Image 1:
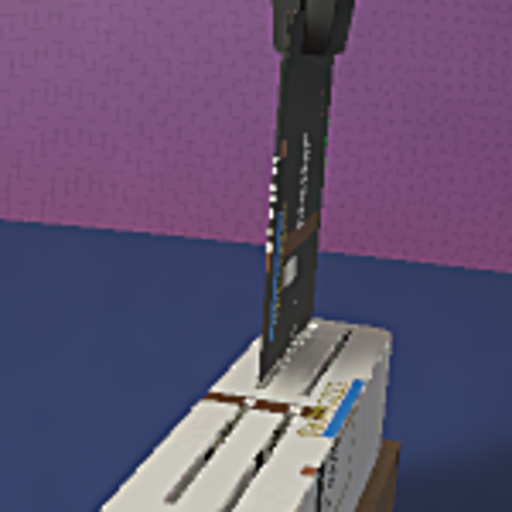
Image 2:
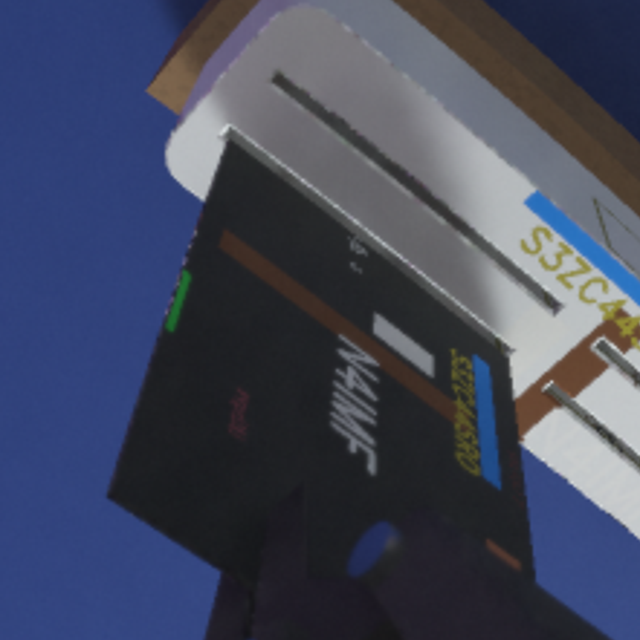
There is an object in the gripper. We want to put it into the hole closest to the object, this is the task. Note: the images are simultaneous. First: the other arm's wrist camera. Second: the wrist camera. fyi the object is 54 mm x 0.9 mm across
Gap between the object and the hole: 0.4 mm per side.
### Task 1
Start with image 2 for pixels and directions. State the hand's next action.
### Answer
It's lined up and straight, so slide it straight in.
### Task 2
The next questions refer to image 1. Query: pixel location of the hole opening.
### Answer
[288, 353]
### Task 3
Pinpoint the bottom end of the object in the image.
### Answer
[287, 348]
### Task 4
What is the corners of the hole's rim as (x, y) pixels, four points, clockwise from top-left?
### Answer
[308, 324], [314, 325], [264, 388], [257, 387]
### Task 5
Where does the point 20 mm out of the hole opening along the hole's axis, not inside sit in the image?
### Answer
[294, 278]
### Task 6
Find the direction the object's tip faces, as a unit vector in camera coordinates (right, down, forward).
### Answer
[-0.08, 0.94, 0.33]
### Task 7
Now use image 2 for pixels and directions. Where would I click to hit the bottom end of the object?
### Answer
[373, 252]
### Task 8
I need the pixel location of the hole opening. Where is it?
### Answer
[373, 245]
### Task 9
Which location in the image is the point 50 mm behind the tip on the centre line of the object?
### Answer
[362, 438]
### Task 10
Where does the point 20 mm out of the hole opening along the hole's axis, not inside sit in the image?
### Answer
[369, 307]
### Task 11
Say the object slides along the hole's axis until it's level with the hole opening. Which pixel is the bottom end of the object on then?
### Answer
[373, 247]
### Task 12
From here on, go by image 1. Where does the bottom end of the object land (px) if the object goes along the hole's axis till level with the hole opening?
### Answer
[287, 353]
